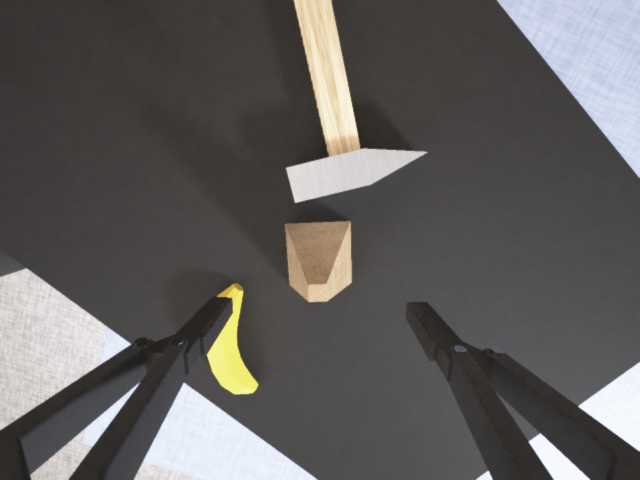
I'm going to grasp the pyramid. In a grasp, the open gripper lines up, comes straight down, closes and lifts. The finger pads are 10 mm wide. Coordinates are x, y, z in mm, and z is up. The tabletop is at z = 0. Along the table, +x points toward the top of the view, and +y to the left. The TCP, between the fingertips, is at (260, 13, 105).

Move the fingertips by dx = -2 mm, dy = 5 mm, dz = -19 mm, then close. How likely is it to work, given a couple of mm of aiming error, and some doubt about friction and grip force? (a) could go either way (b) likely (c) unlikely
a
